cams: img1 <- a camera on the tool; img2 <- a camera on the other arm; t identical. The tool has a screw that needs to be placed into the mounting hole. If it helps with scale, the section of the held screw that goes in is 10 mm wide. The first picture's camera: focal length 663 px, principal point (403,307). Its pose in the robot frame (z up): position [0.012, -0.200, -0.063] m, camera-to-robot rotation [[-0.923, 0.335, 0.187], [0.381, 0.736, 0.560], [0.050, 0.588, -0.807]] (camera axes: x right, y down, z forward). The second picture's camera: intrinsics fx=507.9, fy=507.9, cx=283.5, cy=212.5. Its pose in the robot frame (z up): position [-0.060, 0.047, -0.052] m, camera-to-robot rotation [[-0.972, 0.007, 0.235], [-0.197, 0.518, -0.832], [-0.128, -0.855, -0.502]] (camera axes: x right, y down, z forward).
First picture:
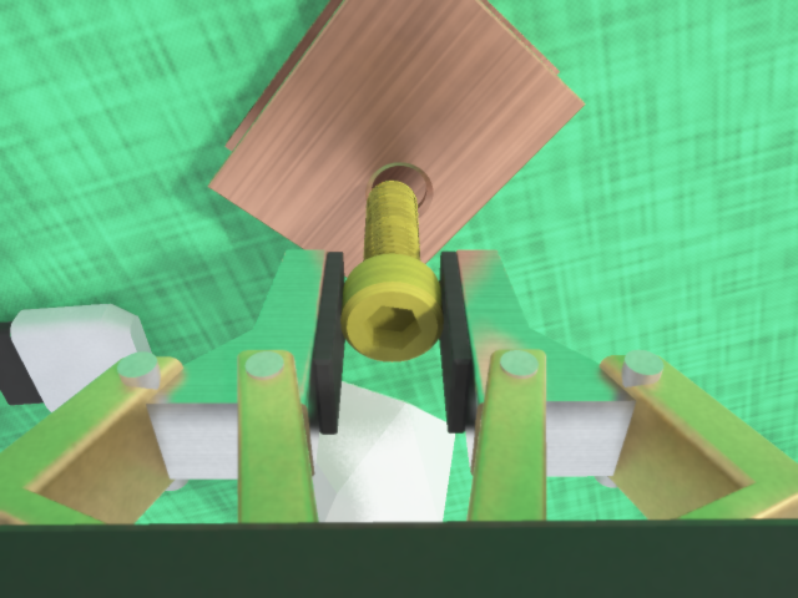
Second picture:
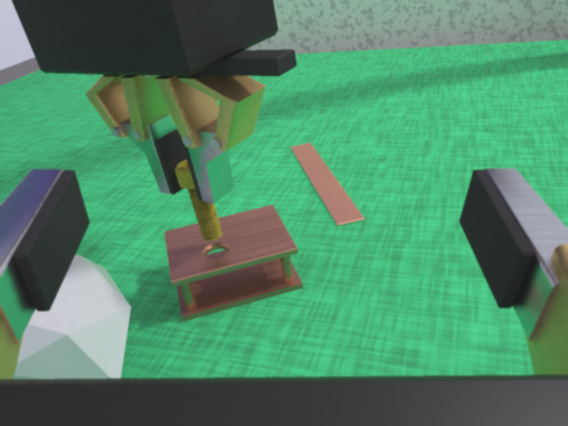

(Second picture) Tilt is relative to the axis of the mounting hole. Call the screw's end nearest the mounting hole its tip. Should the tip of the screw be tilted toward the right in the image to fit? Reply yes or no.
no
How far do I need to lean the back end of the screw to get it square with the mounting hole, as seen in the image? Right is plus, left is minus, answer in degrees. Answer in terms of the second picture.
3°
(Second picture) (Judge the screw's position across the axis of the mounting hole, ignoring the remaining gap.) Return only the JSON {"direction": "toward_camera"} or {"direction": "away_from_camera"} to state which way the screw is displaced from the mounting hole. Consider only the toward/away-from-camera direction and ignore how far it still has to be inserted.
{"direction": "away_from_camera"}
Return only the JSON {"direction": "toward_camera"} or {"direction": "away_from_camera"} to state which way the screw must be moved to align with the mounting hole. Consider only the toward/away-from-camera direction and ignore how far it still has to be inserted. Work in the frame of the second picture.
{"direction": "toward_camera"}
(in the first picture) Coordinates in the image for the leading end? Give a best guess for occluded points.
(391,202)
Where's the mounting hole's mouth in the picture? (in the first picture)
(399,194)
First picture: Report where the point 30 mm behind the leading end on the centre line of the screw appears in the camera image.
(392,294)
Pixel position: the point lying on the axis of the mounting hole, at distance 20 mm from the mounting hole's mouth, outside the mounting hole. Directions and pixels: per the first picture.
(404,243)
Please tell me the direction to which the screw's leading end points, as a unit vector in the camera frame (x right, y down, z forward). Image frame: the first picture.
[-0.01, -0.61, 0.79]
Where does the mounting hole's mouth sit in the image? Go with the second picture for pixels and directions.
(215,250)
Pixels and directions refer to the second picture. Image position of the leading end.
(212,235)
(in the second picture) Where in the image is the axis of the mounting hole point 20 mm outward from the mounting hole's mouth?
(207,215)
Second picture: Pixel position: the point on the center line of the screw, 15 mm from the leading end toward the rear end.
(204,209)
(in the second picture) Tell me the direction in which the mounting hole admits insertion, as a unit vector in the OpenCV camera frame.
[0.13, 0.86, 0.50]
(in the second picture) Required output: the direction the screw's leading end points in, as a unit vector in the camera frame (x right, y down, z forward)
[0.17, 0.85, 0.50]
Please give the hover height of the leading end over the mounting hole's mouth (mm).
7.1 mm
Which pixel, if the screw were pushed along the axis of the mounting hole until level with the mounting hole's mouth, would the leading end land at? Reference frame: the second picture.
(215,247)
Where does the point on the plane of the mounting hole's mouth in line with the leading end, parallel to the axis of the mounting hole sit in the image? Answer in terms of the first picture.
(390,186)
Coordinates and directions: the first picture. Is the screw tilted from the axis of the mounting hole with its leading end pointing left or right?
right
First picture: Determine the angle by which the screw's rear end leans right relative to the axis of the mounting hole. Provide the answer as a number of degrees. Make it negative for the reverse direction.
-2
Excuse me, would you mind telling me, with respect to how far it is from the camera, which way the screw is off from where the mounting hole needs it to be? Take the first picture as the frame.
Too near the camera
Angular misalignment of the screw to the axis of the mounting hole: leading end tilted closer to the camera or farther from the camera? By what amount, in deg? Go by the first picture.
closer, 1°
